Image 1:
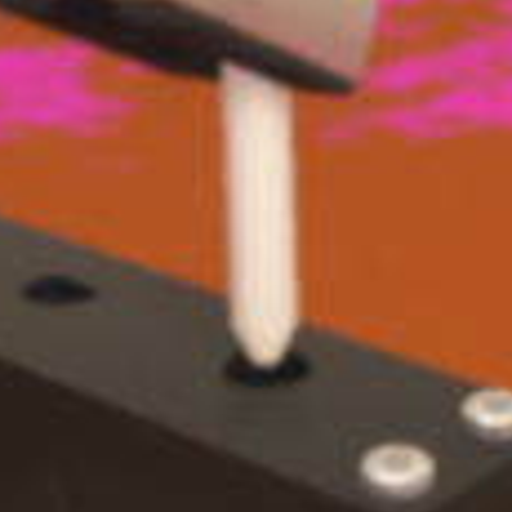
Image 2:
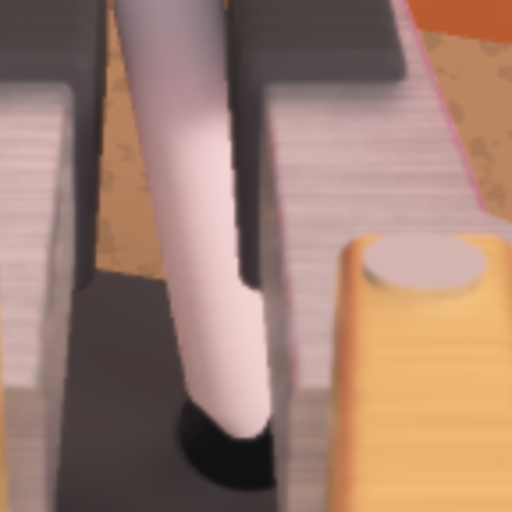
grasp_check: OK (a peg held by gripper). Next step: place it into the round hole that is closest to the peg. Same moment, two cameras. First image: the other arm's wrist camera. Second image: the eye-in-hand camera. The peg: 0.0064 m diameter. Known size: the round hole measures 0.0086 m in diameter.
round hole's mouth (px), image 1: [266, 366]
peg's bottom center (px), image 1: [265, 361]
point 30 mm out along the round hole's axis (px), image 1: [253, 71]
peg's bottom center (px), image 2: [245, 424]
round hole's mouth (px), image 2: [245, 426]
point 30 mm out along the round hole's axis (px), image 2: [283, 143]
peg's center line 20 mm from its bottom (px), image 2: [199, 174]
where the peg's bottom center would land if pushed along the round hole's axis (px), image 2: [244, 429]
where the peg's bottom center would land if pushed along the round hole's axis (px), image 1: [265, 367]
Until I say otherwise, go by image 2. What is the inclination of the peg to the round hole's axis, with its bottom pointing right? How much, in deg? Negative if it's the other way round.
14
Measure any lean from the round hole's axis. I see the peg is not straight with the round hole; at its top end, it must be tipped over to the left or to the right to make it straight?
It must be tipped to the right.
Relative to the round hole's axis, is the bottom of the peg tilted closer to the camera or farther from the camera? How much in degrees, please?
16° closer
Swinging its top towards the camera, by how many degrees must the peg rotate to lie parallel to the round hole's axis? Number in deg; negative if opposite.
16
